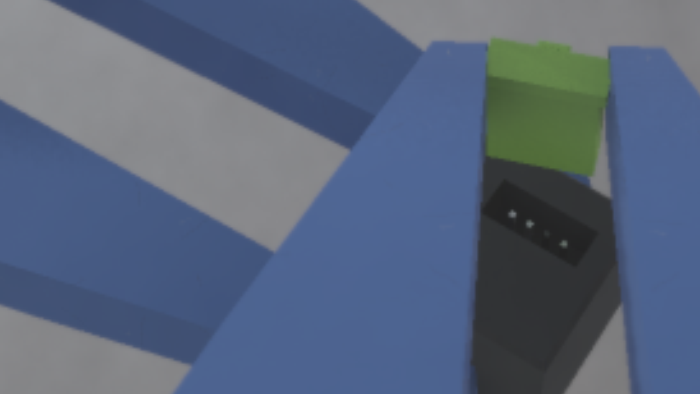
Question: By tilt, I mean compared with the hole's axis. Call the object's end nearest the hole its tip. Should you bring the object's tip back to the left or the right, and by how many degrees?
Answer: The left, 3°

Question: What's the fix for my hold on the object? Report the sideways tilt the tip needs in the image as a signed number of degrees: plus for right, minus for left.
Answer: -3°

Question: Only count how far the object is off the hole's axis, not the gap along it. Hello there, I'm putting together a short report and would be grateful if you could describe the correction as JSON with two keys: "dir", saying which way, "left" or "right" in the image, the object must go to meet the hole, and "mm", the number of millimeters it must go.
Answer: {"dir": "right", "mm": 0.7}

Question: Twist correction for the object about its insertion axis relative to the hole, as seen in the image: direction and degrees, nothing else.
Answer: clockwise 19°

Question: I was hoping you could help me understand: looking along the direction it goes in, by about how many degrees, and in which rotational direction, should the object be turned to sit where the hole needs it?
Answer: 19° clockwise

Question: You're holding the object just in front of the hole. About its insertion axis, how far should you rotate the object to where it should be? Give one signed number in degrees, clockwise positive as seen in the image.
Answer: +19°

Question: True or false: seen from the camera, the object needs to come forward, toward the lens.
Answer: True

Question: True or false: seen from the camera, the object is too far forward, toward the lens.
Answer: False

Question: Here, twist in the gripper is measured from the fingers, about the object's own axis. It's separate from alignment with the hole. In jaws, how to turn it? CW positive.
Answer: -11°

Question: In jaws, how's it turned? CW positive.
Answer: +11°
